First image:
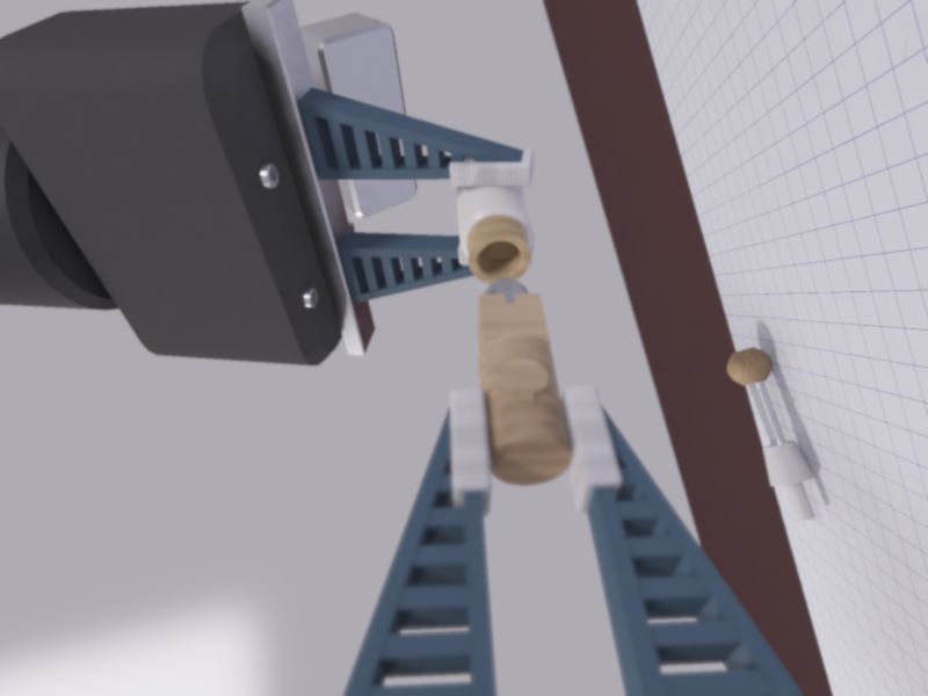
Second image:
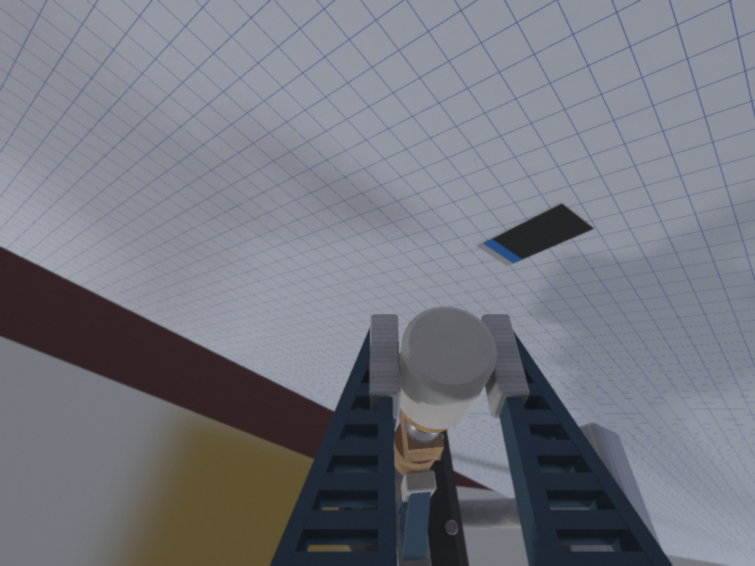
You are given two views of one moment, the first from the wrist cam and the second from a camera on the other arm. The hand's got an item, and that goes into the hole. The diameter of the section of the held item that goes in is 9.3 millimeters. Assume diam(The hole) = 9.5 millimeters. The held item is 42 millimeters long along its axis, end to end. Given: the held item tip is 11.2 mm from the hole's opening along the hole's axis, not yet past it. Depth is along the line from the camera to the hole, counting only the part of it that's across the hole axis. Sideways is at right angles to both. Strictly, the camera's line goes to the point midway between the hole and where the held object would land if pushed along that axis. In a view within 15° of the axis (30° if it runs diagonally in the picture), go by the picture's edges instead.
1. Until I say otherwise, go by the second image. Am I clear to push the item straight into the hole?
Yes. It's lined up and straight, so slide it straight in.
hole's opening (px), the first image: [500, 260]
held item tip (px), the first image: [505, 292]
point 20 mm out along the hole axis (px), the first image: [509, 321]
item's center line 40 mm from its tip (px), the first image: [528, 455]
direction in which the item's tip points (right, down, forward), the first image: [-0.04, -0.70, 0.71]
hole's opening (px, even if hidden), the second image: [430, 402]
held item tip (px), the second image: [425, 417]
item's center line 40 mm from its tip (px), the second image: [412, 456]
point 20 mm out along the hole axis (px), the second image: [421, 427]
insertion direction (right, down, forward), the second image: [0.02, -0.54, -0.84]
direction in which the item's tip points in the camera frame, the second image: [0.02, -0.55, -0.84]
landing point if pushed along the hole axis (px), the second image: [430, 402]
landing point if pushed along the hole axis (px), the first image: [500, 259]
